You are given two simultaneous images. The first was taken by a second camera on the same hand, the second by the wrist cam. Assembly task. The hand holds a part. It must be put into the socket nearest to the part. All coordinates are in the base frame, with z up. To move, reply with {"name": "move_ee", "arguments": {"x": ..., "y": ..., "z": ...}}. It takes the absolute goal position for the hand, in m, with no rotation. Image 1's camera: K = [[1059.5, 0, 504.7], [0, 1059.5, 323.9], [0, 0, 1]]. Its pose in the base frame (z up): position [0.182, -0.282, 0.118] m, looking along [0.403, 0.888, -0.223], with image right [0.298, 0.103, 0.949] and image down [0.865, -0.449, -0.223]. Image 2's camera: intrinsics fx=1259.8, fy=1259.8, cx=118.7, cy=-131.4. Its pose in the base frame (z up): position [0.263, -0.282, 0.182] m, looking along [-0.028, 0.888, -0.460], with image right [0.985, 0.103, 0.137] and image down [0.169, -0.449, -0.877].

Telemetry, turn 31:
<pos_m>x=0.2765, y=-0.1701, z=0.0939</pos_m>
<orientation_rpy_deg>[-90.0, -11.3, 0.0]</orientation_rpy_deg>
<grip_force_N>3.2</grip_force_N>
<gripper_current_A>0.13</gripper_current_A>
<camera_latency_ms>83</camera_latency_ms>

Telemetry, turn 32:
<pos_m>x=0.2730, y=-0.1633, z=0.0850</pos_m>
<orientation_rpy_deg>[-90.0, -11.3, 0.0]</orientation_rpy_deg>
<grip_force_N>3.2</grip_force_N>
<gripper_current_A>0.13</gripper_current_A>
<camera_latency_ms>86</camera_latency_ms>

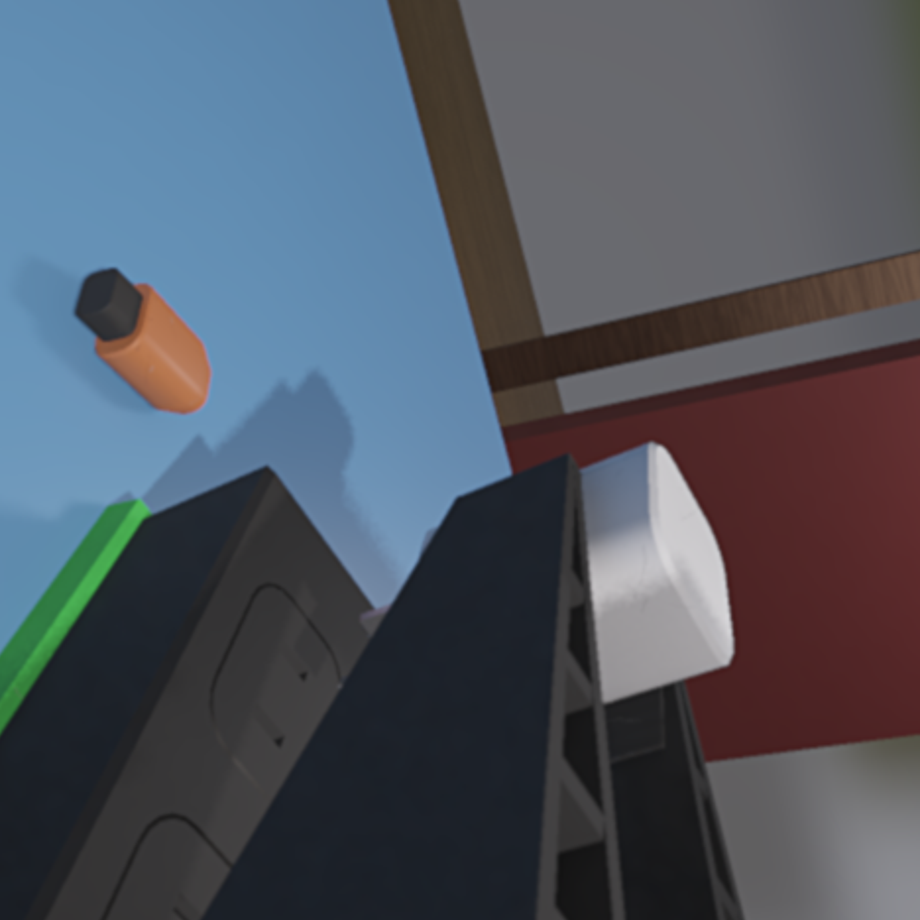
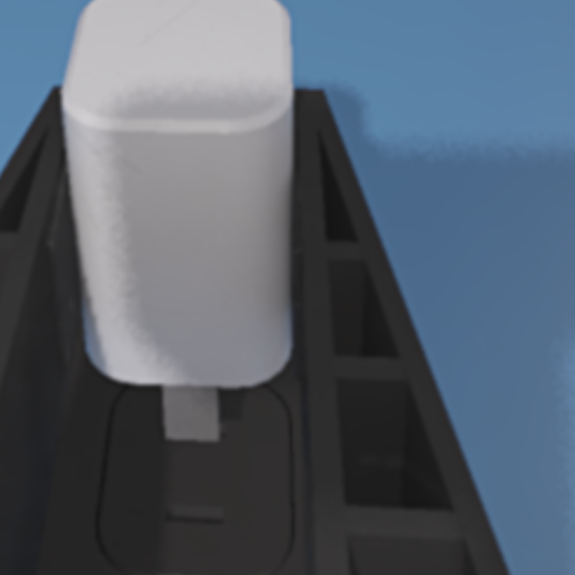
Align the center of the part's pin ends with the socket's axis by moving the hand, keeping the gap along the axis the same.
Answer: {"name": "move_ee", "arguments": {"x": 0.2728, "y": -0.1636, "z": 0.0850}}

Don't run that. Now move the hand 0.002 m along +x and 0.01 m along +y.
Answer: {"name": "move_ee", "arguments": {"x": 0.2750, "y": -0.1533, "z": 0.0850}}

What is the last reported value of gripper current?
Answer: 0.13 A

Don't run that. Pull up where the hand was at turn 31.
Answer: x=0.2765, y=-0.1701, z=0.0939
